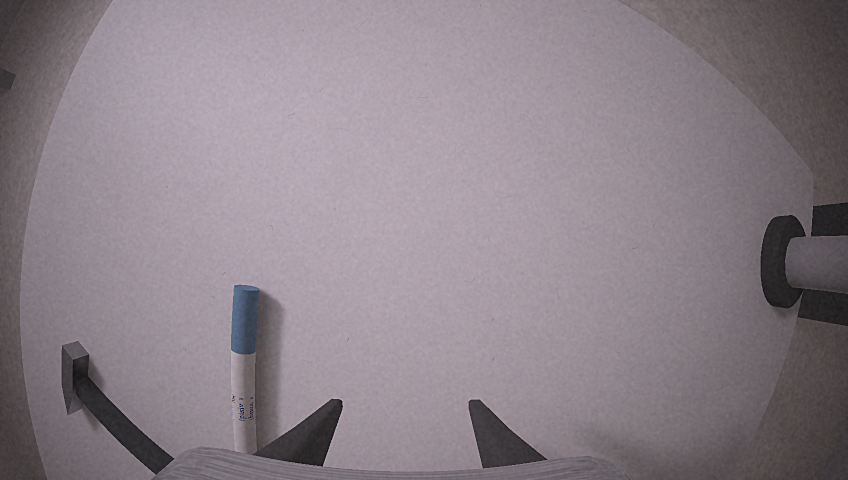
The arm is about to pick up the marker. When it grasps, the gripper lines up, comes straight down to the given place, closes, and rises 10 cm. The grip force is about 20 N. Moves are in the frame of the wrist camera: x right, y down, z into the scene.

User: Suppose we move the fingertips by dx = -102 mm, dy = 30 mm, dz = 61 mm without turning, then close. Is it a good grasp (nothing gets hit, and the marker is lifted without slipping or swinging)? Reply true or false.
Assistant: true

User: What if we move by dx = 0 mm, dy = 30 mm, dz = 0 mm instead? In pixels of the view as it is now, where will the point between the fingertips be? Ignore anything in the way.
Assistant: (406, 463)

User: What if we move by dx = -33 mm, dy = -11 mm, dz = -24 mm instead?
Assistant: (301, 404)

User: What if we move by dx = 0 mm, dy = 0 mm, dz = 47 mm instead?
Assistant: (409, 364)
